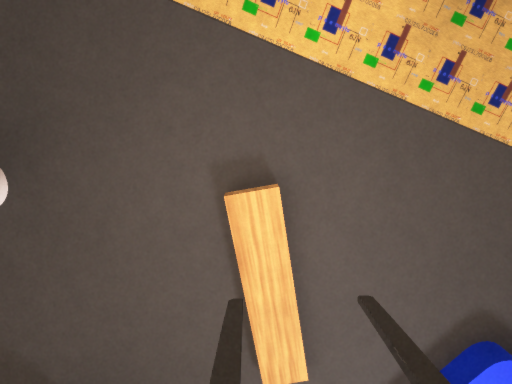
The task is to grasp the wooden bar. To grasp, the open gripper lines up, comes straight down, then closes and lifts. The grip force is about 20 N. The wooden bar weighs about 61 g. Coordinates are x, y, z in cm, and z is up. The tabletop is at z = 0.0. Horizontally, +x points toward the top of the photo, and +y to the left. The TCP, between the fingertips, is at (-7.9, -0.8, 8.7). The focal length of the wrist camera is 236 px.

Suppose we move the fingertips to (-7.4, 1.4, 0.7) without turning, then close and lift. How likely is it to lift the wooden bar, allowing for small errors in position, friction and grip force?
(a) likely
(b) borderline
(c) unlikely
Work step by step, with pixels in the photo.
Open fingertips: (218, 229) and (288, 228)
Their height above the table: 0.7 cm
Way in: clear.
The fingers overlap it by 0.6 cm from their tips.
Width at the pads: 4.3 cm
Once gripped, the pads press on it about 10° from head-on.
Weight: about 61 g
Center of mass: (269, 293), 6.2 cm horizontally from the middle of where it's gripped
The pads can hold that.
Answer: a

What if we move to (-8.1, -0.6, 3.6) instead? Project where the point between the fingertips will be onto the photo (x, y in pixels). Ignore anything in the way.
(282, 254)

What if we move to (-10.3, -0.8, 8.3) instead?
(297, 334)

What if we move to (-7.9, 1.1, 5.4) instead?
(259, 265)

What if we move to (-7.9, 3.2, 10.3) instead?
(216, 327)

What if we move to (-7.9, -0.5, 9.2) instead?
(296, 306)

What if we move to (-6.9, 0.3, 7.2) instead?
(276, 265)

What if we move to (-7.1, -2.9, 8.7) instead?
(343, 285)

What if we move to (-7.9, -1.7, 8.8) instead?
(318, 300)
